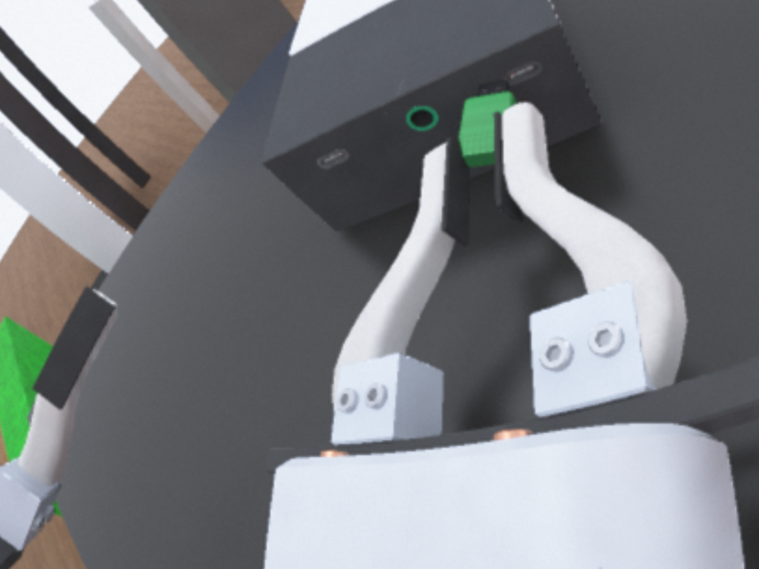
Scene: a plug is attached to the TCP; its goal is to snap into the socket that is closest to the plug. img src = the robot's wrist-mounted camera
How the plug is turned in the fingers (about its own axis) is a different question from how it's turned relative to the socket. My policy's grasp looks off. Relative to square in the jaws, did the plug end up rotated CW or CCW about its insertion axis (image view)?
CW
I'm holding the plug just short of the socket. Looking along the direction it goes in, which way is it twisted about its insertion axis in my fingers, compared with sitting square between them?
Clockwise
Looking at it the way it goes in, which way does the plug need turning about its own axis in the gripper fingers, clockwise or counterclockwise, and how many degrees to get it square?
19° counterclockwise
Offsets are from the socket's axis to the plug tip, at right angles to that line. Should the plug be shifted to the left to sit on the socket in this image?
No
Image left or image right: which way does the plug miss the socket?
Image left
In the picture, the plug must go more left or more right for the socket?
More right
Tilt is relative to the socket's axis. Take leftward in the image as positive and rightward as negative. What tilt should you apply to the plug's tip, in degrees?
13°
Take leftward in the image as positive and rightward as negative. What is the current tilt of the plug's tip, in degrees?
-13°
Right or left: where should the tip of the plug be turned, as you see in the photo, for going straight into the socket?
left
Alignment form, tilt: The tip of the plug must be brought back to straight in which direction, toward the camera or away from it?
The tip must be brought back 3° away from the camera.
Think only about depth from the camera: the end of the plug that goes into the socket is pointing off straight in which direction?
Toward the camera
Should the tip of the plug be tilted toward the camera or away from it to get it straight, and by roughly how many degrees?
Away from the camera, 3°
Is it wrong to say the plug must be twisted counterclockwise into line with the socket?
No
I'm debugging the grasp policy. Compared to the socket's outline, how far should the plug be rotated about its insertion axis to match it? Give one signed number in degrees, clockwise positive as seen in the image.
-7°
